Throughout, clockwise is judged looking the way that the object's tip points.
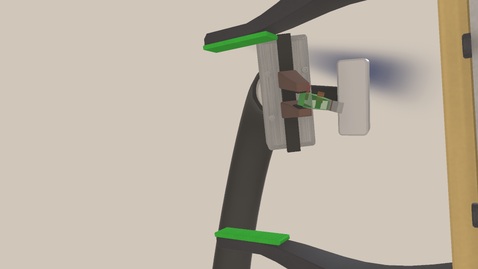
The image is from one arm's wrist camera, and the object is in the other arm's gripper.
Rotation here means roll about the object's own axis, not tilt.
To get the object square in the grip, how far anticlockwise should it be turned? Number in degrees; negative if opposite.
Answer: -18
